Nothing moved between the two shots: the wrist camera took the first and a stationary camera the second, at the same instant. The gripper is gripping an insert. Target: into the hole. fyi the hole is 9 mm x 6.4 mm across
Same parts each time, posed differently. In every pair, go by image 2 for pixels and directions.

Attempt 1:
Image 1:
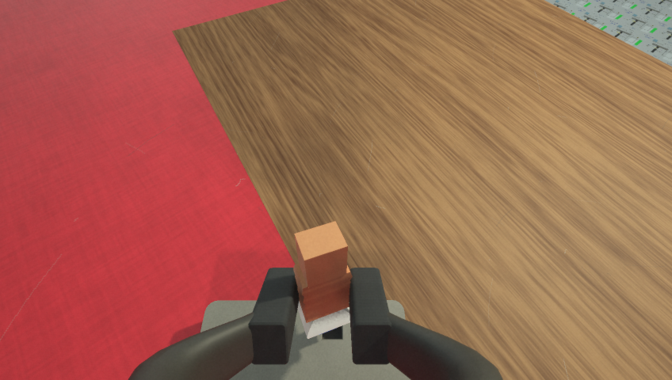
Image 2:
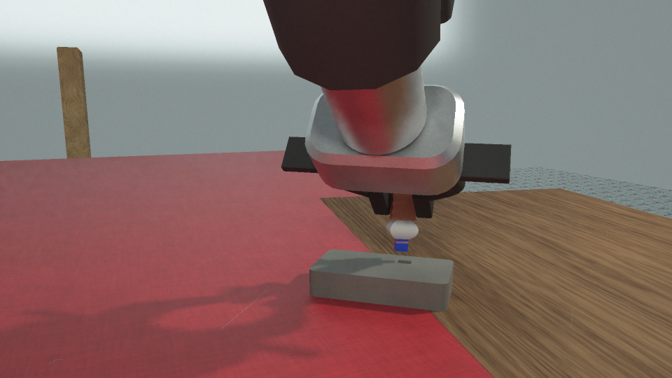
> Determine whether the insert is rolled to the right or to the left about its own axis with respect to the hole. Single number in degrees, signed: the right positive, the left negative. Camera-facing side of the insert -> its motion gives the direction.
+21

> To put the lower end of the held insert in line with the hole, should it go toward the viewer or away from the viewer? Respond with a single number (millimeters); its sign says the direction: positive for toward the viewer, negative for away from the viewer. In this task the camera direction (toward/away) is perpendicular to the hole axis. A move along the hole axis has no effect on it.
+1

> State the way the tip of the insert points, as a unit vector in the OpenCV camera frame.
[-0.05, 1.00, 0.06]

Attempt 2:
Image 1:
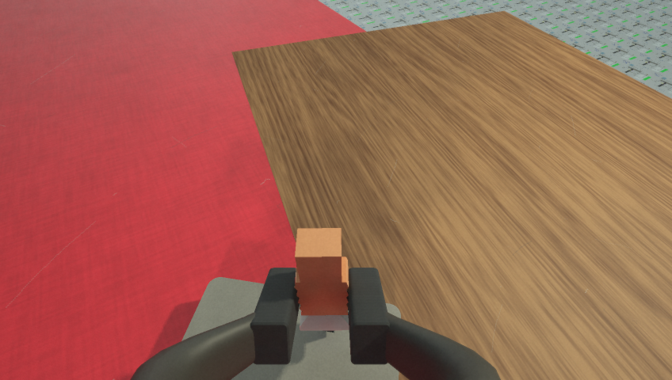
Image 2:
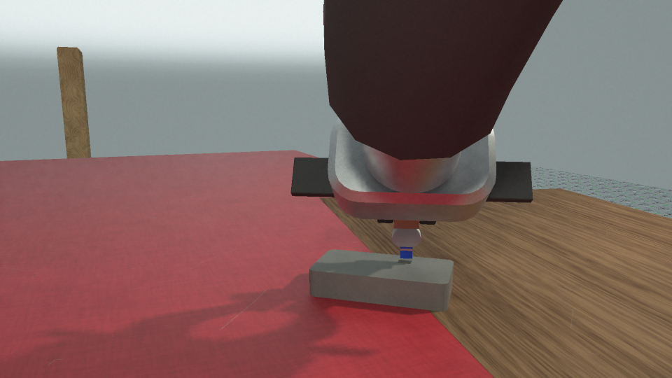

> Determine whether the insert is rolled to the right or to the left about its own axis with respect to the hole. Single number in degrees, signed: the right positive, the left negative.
+10

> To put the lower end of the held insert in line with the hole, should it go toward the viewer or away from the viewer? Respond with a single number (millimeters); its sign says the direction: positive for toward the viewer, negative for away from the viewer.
-2

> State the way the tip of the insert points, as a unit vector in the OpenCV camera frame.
[0.01, 0.98, 0.21]

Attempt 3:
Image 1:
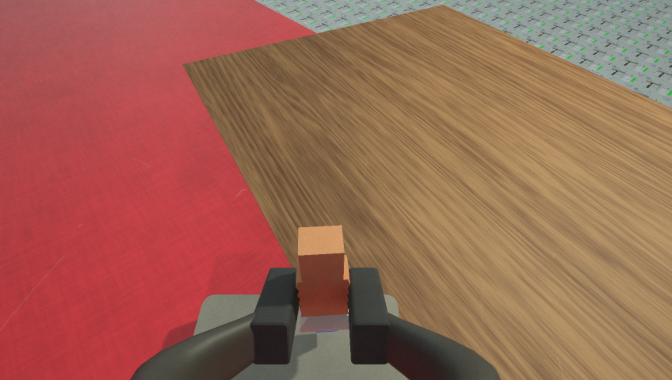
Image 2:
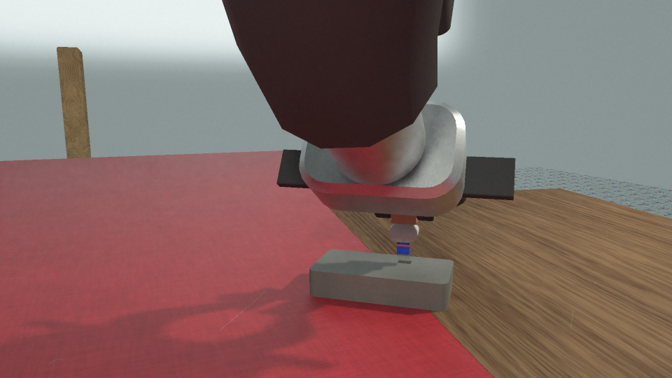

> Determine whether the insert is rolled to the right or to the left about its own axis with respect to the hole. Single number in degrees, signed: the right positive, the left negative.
+4

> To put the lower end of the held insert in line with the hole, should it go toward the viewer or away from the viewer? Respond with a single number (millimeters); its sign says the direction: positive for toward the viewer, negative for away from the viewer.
-4

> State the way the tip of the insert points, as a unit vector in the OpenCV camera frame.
[-0.01, 0.98, 0.19]
